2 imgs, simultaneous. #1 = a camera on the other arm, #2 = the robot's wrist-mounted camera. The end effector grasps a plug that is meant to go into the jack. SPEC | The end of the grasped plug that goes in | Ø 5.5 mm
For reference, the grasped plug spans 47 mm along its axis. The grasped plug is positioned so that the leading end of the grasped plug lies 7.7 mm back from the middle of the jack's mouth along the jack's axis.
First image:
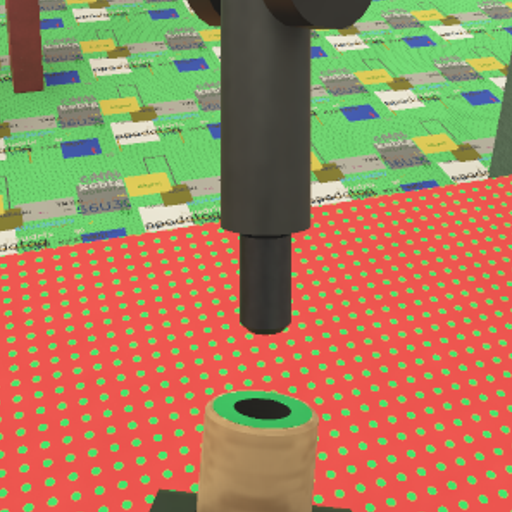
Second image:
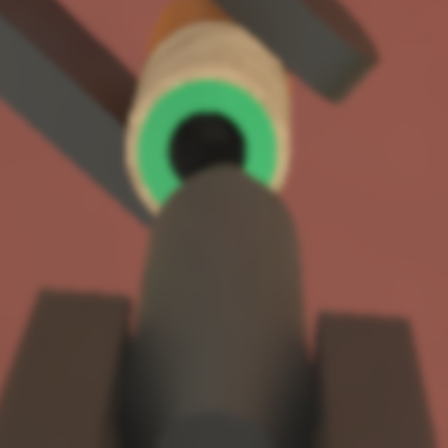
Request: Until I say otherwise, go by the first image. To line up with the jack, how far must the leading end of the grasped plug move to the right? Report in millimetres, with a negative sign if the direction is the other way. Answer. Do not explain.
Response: 0

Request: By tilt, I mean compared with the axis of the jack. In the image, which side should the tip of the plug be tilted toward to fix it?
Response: Left

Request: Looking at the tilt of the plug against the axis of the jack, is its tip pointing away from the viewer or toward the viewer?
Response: away

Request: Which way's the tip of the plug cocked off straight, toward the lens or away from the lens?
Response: Away

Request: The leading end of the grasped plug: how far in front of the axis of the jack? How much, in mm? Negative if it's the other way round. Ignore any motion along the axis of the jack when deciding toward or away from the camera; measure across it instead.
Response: -2

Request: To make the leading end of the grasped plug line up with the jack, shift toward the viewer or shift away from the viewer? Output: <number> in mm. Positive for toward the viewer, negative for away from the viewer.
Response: 2

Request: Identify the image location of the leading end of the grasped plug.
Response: (265, 329)

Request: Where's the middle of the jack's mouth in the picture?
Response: (262, 409)

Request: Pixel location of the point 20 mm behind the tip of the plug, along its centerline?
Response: (265, 140)

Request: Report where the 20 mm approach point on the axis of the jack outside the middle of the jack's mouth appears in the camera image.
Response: (278, 215)

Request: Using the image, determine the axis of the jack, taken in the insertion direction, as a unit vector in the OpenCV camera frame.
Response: [-0.09, 0.99, -0.06]

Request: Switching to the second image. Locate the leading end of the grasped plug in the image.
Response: (225, 203)

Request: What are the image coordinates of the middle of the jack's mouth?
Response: (207, 151)

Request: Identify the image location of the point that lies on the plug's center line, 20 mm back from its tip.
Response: (221, 295)

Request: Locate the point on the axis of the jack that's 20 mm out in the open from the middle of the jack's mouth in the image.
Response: (195, 261)

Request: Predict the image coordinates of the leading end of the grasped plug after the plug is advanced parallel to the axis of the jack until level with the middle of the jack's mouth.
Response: (228, 164)

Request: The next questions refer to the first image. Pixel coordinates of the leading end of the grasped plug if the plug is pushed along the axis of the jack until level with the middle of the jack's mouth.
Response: (259, 402)
